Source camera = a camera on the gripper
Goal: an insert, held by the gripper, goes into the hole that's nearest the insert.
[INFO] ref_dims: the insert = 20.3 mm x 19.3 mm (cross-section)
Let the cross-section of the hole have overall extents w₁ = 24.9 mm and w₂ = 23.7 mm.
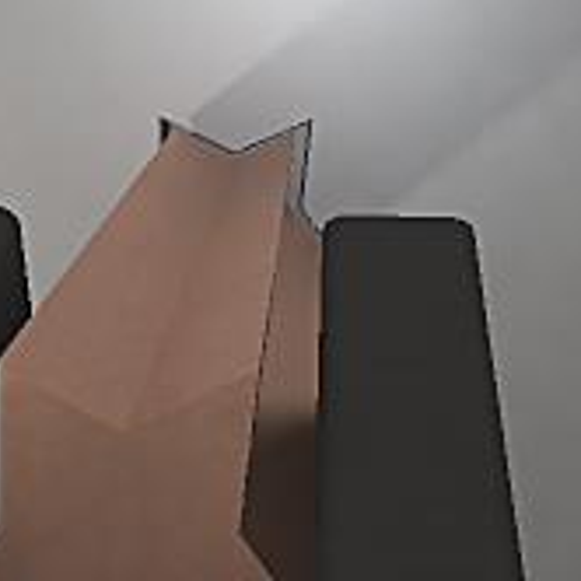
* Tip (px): [231, 219]
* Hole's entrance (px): [231, 230]
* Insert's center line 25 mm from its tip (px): [200, 313]
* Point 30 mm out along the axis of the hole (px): [192, 353]
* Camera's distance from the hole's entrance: 11.5 cm
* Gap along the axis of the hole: 1.1 mm
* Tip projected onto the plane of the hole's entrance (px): [232, 216]
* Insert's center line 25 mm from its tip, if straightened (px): [200, 313]
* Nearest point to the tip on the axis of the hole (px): [230, 234]
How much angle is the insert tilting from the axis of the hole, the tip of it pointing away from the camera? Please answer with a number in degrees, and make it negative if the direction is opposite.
0
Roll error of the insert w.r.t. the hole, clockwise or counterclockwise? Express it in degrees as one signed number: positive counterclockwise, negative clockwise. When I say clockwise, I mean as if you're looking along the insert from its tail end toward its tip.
0
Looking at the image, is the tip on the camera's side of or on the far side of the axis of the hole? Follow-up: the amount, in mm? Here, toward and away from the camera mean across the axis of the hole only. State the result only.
1.3 mm to the camera's side
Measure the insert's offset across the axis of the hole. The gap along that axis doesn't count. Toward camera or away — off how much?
1.3 mm toward the camera.
